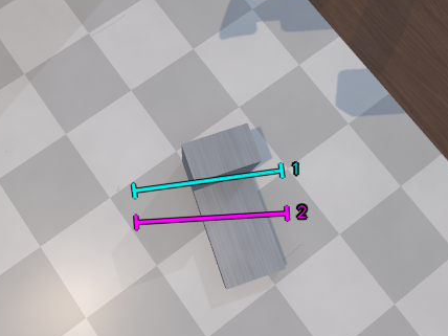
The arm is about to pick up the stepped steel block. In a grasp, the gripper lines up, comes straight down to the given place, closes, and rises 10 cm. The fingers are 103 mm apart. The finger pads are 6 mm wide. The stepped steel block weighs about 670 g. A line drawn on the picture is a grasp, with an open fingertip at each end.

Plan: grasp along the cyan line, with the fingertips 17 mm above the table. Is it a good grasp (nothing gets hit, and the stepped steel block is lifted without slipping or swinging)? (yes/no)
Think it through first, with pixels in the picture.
Open fingertips: (134, 190) and (281, 170)
Way in: clear.
The fingers overlap it by 32 mm from their tips.
Width at the pads: 44 mm
Once gripped, the pads press on it about 5° from head-on.
Weight: about 670 g
Center of mass: (225, 187), 6 mm horizontally from the middle of where it's gripped
The pads can hold that.
Answer: yes
